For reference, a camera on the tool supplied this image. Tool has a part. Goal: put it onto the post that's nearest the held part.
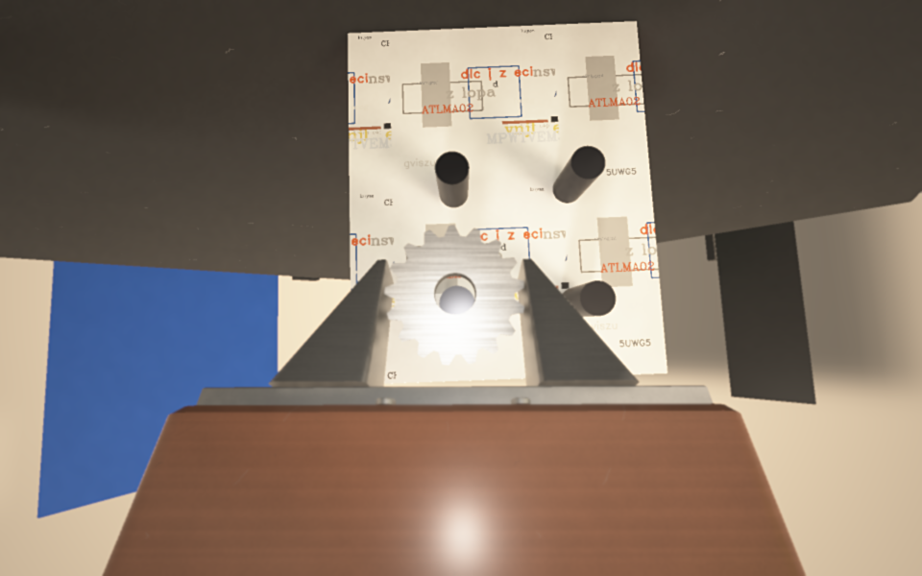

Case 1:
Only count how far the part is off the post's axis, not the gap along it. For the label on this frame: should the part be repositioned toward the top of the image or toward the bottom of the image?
Bottom
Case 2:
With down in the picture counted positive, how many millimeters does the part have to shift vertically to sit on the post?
2.1 mm
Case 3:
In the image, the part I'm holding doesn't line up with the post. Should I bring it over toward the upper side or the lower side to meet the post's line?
lower
